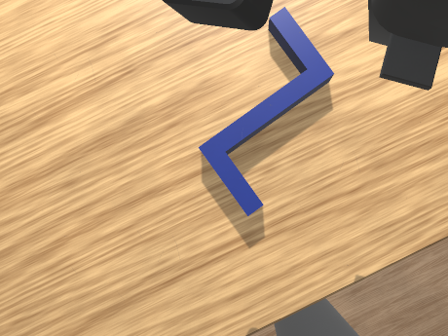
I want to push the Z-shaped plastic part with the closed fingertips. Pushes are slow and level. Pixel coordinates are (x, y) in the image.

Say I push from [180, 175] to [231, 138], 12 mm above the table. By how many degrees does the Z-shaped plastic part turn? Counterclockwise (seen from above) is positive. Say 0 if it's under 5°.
0
